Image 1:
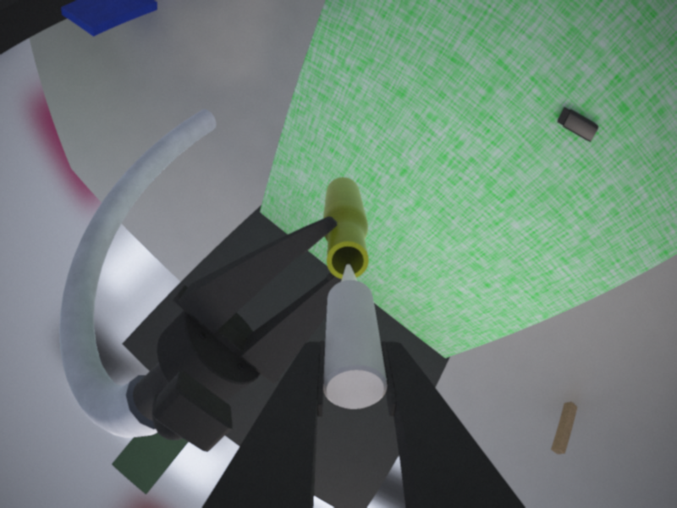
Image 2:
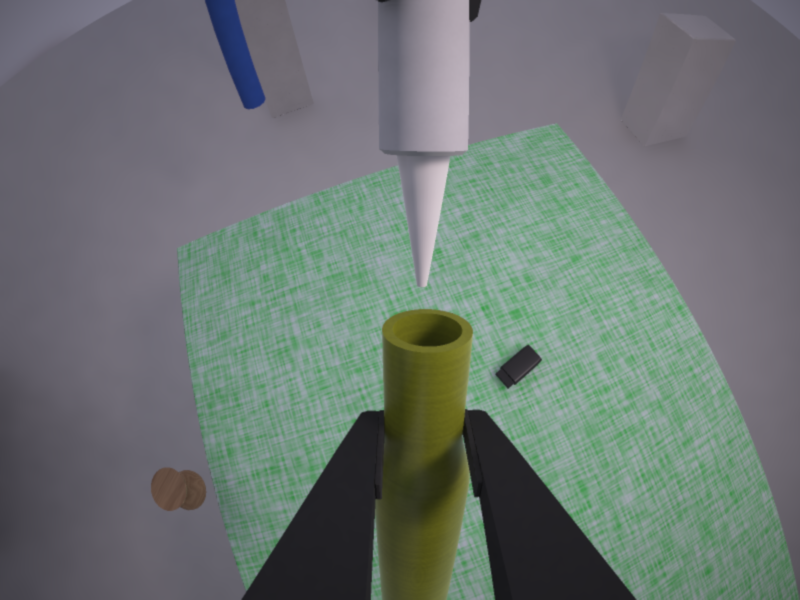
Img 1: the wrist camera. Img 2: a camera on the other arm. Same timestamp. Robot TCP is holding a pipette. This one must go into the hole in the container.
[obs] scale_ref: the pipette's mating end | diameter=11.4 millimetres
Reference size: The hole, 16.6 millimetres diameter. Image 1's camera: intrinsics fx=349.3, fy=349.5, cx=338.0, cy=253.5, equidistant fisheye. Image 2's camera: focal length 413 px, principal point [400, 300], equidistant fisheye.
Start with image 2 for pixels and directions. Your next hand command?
It's lined up and straight, so slide it straight in.

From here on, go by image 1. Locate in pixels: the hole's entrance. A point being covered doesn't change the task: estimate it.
[347, 261]

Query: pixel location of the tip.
[348, 266]

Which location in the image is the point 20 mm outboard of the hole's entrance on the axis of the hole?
[349, 279]

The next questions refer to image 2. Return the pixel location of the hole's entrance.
[427, 328]

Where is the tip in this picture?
[421, 285]

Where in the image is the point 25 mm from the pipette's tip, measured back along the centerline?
[423, 175]

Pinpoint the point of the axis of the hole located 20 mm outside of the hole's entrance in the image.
[430, 247]

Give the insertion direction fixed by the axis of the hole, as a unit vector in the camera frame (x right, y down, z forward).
[0.00, 0.91, 0.41]

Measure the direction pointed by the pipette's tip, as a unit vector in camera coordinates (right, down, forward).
[0.00, 0.91, 0.42]

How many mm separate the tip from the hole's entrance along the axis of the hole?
10.6 mm

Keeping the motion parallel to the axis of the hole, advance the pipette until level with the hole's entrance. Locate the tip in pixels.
[420, 326]

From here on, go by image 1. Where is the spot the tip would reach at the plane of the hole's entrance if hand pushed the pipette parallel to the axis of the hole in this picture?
[347, 257]

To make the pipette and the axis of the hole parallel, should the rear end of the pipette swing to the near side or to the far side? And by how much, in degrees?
0 degrees
